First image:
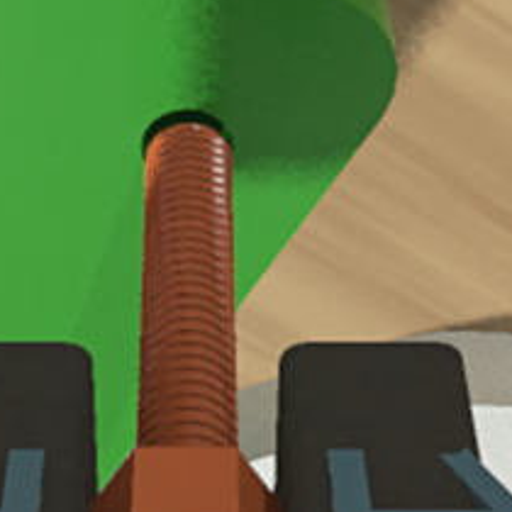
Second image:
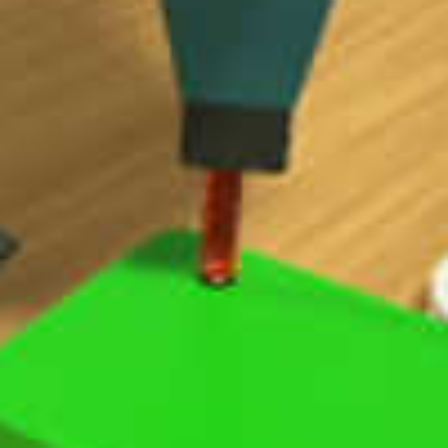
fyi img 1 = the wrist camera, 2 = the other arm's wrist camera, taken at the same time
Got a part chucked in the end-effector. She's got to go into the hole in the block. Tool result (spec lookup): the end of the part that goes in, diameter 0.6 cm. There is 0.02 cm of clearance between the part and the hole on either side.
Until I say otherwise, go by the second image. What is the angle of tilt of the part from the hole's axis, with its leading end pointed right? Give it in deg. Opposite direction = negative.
0
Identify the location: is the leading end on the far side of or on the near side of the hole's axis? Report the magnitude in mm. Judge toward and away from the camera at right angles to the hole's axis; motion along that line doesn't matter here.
far side, 0.1 mm
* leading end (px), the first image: [189, 157]
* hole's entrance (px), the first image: [187, 147]
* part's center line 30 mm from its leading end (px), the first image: [186, 467]
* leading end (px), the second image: [216, 271]
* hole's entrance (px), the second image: [216, 277]
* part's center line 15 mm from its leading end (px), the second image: [222, 188]
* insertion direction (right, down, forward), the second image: [-0.03, 0.90, 0.44]
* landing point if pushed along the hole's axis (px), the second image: [216, 277]
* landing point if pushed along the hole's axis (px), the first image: [189, 147]
